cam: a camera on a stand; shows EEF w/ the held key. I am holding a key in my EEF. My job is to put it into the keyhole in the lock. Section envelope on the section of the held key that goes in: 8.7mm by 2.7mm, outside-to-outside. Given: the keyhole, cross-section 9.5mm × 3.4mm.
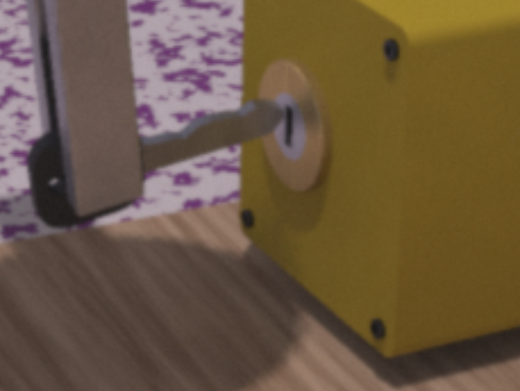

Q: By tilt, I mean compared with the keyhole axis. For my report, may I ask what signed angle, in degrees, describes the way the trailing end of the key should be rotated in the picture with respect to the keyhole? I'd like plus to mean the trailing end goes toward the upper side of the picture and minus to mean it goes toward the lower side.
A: +6°

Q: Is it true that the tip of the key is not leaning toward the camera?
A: No

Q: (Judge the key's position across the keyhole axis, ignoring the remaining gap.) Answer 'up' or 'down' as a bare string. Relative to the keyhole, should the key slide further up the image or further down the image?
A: down

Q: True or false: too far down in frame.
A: False

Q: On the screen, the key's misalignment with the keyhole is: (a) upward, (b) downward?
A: (a) upward
